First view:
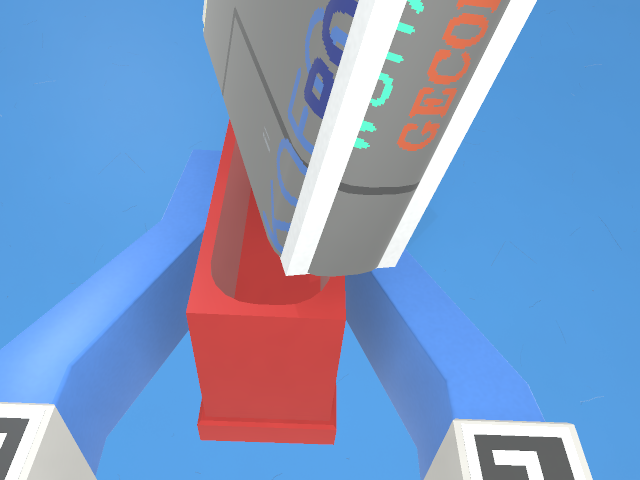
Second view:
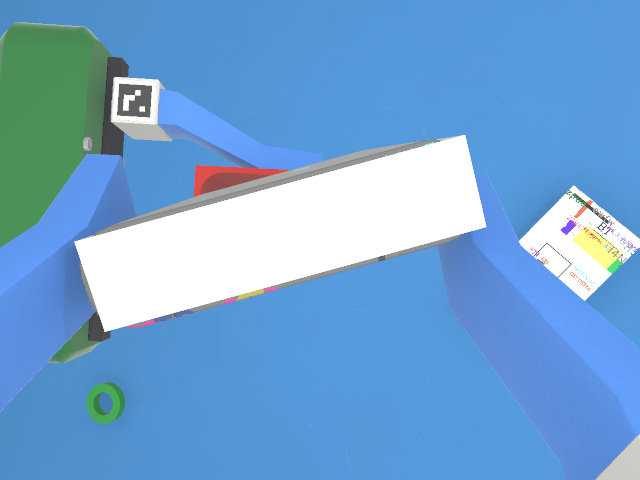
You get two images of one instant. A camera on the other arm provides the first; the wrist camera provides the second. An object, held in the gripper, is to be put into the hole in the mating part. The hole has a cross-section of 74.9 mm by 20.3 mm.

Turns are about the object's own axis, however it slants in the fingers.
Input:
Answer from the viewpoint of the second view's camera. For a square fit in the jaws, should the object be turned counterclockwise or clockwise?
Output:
Clockwise
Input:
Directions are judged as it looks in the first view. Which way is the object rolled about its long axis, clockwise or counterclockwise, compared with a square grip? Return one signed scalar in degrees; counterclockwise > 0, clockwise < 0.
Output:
+18
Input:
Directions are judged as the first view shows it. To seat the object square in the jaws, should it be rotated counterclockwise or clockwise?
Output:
Clockwise
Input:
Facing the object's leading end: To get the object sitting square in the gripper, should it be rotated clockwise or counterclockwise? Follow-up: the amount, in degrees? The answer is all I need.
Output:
Counterclockwise, 18°
